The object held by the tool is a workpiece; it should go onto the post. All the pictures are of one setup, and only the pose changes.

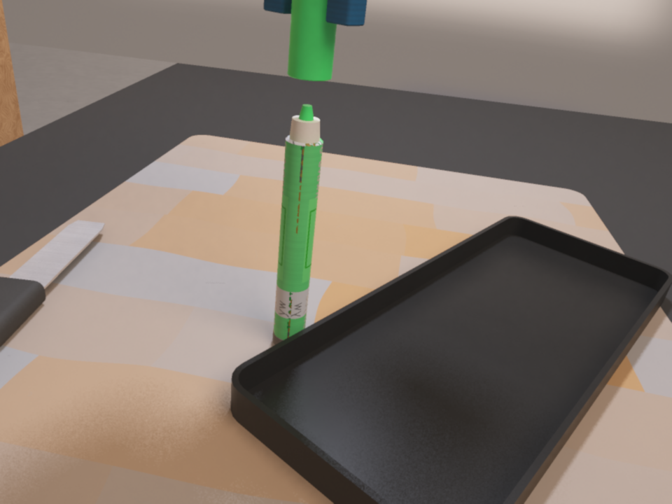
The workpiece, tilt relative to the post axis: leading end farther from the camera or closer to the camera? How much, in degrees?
0°
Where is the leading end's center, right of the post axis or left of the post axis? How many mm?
0 mm
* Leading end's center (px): [309, 76]
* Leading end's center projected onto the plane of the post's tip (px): [307, 105]

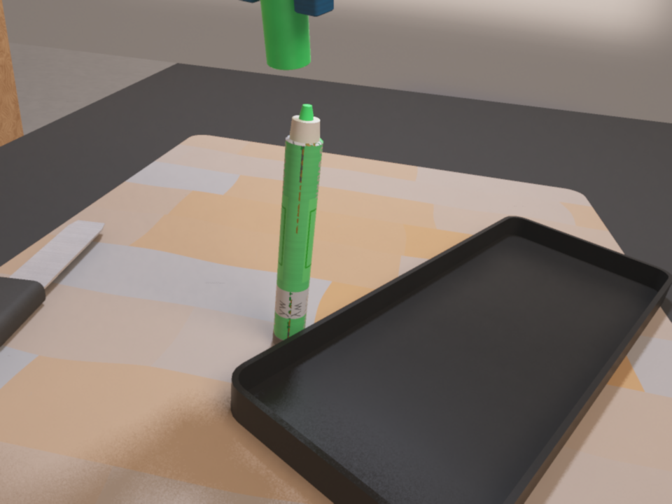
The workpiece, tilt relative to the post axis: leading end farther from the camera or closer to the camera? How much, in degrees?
11° farther
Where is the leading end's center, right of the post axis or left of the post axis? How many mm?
8 mm left
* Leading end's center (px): [288, 62]
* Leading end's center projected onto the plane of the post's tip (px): [286, 101]

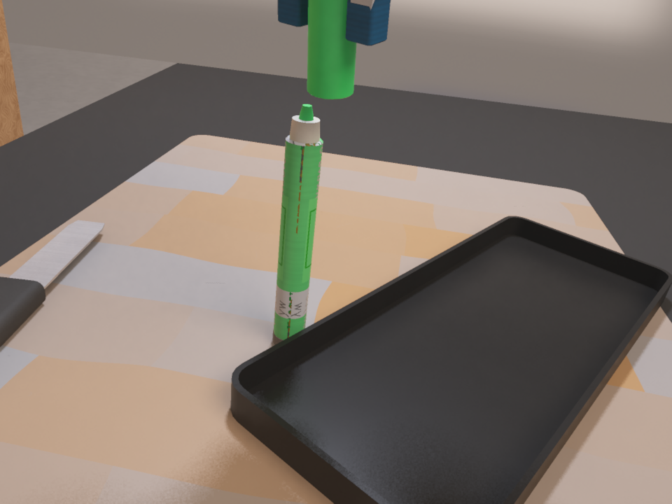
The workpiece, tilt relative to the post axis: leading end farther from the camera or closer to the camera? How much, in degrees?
9° farther
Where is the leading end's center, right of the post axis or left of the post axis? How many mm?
8 mm right
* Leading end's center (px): [330, 91]
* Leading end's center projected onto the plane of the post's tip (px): [327, 115]

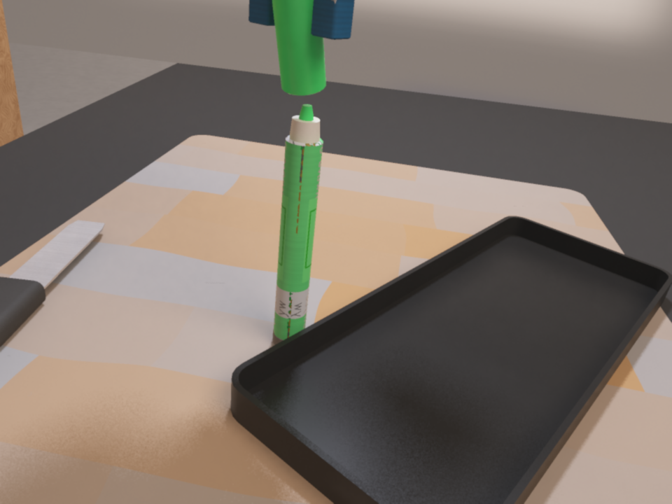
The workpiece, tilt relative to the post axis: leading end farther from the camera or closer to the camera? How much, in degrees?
13° farther
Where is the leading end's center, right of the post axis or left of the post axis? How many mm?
2 mm left
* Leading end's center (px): [303, 86]
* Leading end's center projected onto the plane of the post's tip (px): [302, 106]

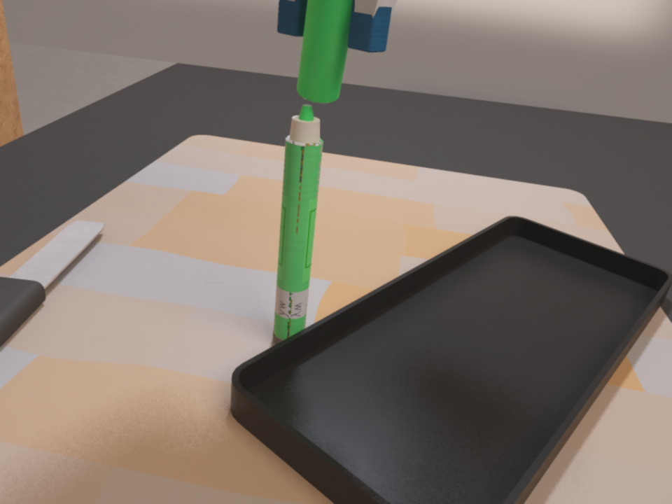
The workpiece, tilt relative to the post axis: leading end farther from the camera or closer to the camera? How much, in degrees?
17° farther
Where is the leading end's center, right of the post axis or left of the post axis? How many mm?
3 mm right
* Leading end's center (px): [318, 92]
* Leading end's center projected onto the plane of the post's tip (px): [316, 104]

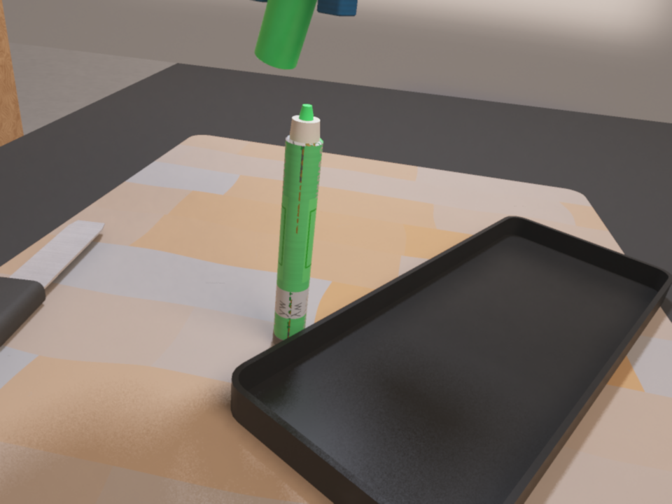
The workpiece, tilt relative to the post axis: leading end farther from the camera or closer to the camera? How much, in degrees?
13° farther
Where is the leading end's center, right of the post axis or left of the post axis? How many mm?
12 mm left
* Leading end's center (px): [275, 59]
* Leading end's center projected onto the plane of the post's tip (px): [273, 98]

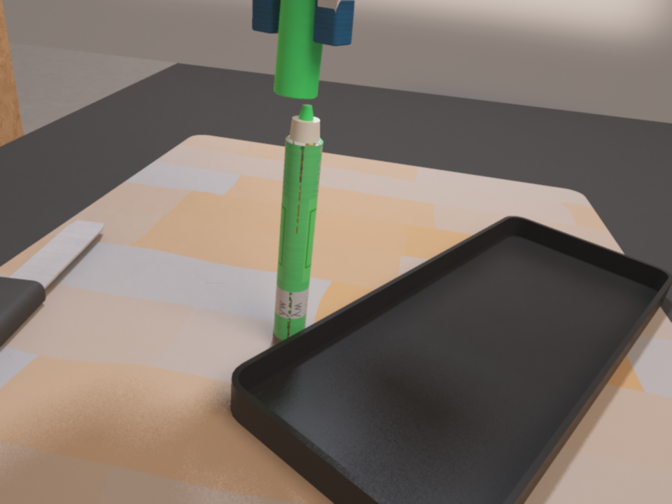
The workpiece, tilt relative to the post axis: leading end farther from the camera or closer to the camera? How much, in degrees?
0°
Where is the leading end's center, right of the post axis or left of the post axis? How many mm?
5 mm left
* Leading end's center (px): [295, 93]
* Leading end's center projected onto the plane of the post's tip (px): [294, 104]

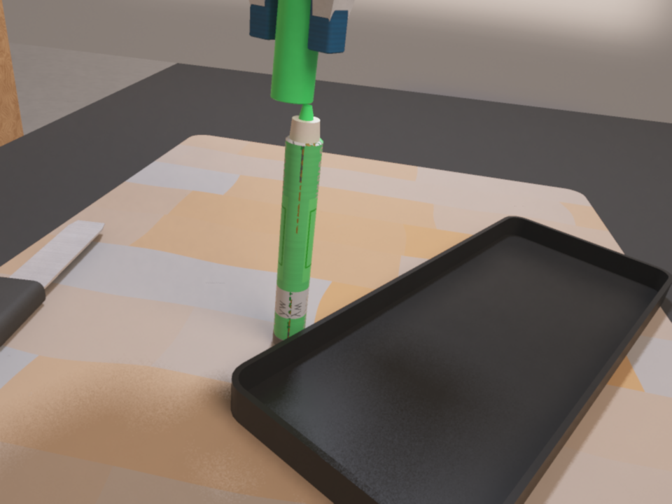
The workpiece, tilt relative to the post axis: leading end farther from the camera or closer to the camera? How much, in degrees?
2° closer
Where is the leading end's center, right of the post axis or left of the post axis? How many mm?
6 mm left
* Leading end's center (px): [291, 99]
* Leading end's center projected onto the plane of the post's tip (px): [291, 100]
